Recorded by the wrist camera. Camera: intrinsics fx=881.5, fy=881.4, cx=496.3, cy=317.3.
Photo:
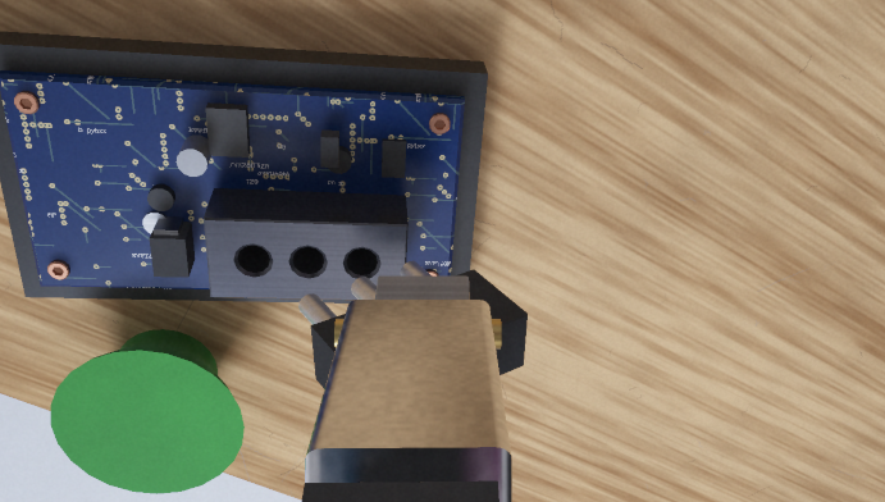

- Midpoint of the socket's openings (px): (308, 262)
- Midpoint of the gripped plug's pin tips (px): (360, 286)
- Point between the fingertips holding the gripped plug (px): (424, 345)
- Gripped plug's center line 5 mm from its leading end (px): (372, 297)
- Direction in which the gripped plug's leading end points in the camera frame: [-0.58, -0.50, 0.64]
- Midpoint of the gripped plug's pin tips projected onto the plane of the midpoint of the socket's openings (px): (361, 253)
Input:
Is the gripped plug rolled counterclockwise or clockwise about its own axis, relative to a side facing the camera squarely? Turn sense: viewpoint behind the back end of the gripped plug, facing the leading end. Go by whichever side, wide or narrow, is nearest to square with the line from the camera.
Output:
Clockwise
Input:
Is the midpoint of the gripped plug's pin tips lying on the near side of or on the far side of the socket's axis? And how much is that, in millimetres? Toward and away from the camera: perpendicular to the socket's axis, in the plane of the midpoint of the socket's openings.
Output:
Near side, 3.2 mm
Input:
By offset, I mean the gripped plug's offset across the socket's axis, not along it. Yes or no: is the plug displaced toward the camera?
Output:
Yes
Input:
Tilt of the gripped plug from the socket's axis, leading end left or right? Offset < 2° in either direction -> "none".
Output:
Left
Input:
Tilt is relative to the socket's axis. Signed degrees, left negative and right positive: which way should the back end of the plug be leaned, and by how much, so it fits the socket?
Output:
-29°
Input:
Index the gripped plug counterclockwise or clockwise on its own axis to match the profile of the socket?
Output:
Clockwise
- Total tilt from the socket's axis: 29°
